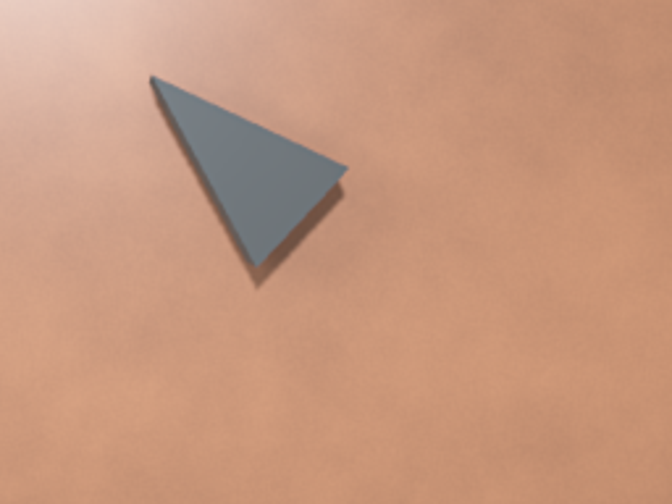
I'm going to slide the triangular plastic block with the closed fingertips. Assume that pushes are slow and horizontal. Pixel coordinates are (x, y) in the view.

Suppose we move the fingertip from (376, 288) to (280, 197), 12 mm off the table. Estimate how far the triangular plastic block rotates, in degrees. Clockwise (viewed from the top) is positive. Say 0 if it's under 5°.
0
